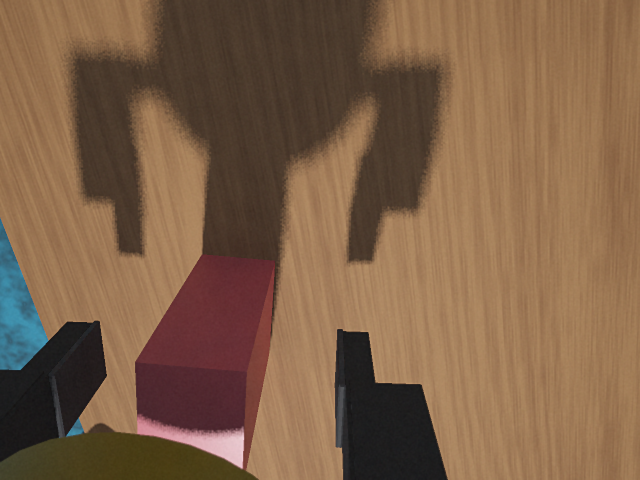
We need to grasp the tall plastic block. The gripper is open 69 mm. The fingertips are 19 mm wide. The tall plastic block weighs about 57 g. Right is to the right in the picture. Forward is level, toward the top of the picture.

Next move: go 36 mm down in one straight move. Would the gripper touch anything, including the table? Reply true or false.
true
